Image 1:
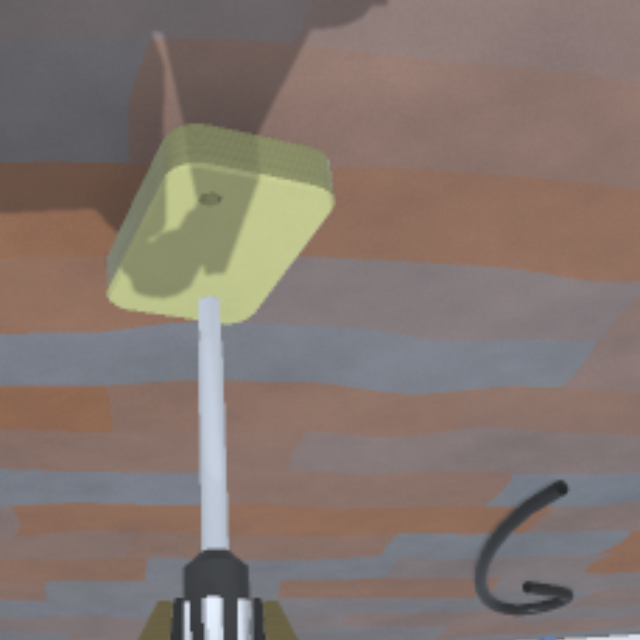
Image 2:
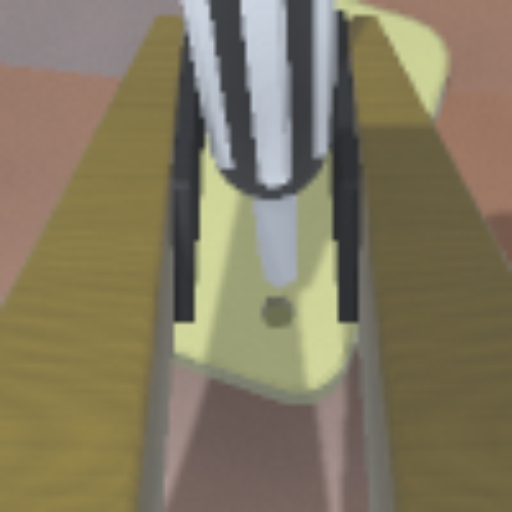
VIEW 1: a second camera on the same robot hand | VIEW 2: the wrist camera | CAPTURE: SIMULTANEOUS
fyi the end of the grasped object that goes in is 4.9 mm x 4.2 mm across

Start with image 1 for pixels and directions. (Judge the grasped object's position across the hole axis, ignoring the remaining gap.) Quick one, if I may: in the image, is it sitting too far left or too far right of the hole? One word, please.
left
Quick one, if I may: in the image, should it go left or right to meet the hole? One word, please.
right
